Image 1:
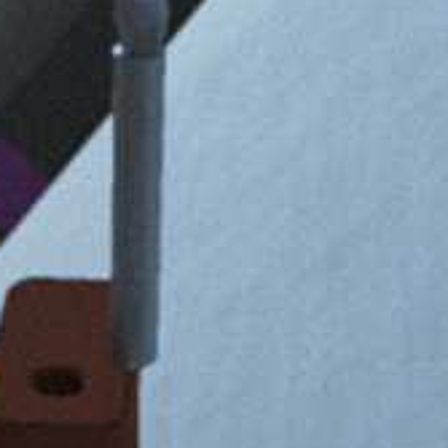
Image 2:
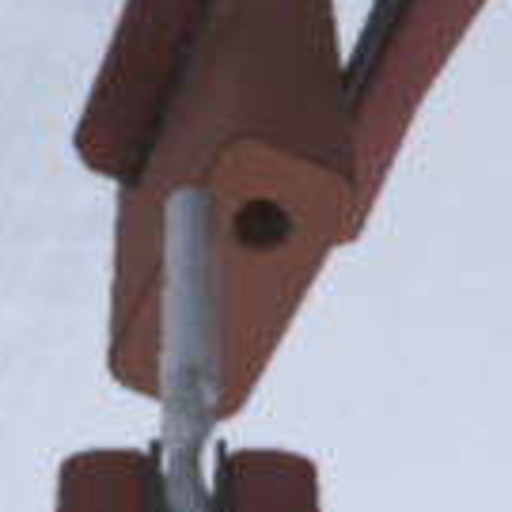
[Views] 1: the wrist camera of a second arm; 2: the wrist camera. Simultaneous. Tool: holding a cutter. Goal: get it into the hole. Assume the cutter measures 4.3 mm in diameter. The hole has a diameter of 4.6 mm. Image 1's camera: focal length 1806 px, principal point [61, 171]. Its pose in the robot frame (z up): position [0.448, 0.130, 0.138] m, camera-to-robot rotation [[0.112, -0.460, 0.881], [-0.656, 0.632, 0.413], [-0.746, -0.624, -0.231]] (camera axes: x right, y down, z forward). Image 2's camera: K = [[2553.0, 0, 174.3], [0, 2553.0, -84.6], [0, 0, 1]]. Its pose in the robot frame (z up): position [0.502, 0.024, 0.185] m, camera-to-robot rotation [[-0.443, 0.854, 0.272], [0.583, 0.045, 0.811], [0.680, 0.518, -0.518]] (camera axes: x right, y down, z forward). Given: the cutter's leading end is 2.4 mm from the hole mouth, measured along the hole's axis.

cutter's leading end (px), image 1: [133, 360]
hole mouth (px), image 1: [59, 380]
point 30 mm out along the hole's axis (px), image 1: [58, 65]
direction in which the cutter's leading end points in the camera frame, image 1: [0.00, 0.91, 0.41]
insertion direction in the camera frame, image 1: [0.00, 0.91, 0.41]
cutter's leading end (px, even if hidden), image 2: [191, 207]
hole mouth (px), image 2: [260, 223]
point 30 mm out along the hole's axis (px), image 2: [270, 412]
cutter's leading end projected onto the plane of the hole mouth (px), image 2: [191, 194]
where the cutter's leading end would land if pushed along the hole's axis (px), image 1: [133, 383]
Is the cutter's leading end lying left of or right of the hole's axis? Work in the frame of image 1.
right
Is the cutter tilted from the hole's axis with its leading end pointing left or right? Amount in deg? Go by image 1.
0°
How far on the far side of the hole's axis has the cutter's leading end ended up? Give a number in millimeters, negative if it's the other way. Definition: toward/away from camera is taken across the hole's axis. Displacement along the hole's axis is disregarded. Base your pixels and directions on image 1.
-0.5
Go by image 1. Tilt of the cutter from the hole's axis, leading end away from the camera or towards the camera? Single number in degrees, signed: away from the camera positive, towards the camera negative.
0
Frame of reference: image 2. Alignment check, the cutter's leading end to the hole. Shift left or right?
right
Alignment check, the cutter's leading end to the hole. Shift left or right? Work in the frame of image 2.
right
